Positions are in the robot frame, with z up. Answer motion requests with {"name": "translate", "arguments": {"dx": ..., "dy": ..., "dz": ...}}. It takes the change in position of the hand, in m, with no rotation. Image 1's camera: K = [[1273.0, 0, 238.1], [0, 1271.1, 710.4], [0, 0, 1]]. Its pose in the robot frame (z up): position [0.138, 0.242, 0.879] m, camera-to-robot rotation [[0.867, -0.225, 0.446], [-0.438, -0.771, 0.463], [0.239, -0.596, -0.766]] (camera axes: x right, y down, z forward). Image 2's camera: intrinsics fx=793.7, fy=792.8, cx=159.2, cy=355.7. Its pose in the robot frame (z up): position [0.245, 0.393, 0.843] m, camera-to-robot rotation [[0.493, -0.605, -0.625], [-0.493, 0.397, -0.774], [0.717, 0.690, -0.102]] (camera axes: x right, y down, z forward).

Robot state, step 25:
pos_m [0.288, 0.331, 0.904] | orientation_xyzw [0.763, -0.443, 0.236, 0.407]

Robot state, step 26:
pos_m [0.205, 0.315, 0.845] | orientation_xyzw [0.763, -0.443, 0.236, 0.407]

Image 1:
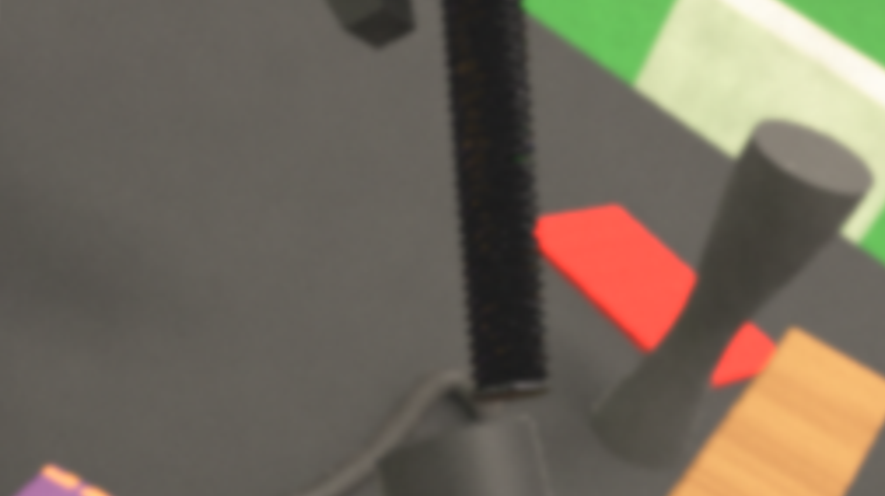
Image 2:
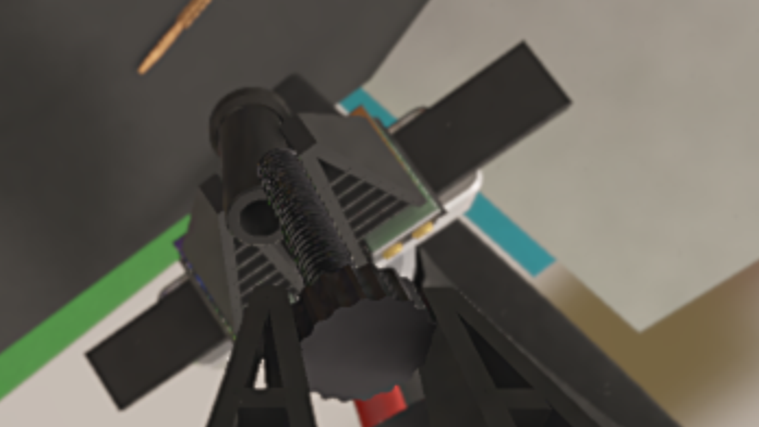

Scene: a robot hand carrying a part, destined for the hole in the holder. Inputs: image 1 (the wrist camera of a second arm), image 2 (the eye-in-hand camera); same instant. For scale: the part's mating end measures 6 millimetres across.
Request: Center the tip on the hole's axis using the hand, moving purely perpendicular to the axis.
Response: {"name": "translate", "arguments": {"dx": -0.010, "dy": -0.002, "dz": 0.004}}
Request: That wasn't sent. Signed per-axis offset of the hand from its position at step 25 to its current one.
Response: [-0.083, -0.016, -0.059]
